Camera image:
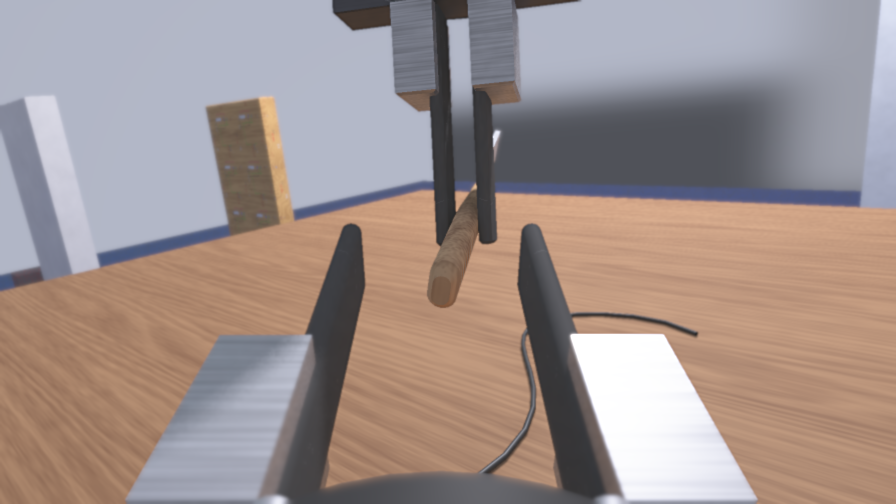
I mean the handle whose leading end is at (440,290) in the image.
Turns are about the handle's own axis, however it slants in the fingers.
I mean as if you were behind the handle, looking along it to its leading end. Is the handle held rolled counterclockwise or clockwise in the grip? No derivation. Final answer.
counterclockwise
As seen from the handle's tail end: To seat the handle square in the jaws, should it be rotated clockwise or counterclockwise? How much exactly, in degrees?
15° clockwise
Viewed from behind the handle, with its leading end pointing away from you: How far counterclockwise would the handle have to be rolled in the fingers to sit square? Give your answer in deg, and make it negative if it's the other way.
-15
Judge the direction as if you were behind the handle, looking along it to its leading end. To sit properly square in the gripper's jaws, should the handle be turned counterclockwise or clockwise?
clockwise
